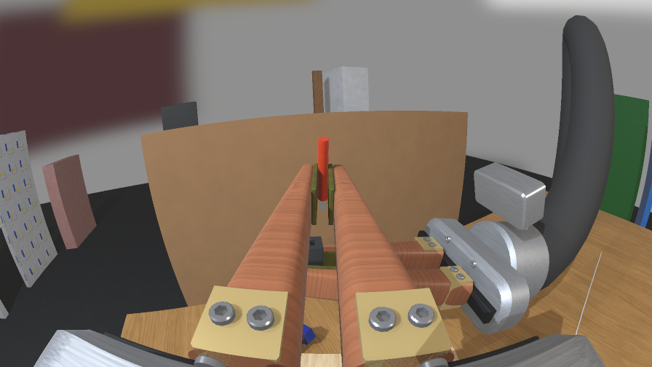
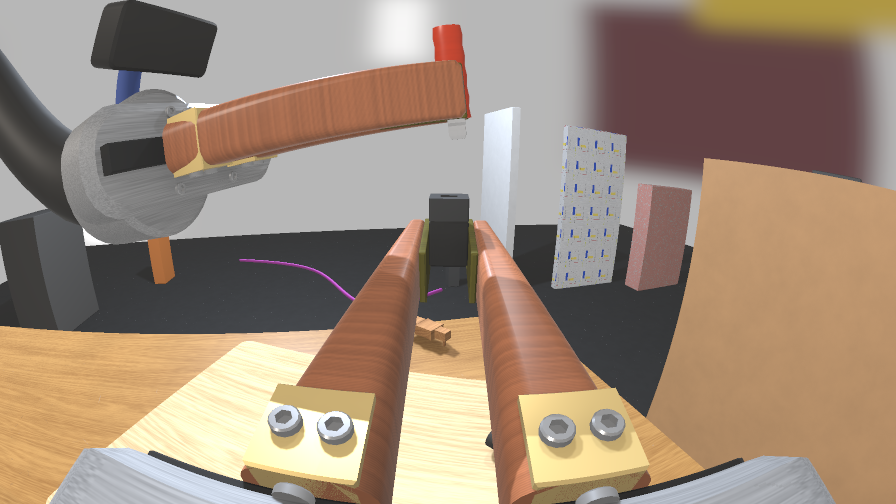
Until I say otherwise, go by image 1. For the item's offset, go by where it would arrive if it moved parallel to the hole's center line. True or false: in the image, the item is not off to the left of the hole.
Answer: True

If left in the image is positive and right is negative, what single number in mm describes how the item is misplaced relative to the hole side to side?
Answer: -5.4 mm

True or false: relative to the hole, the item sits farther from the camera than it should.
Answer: True

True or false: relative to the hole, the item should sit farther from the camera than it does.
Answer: False

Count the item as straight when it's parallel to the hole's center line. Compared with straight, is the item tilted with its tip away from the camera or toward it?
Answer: It's tilted with its tip away from the camera.

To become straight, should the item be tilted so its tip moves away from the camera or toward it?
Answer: It should be tilted so its tip moves toward the camera.
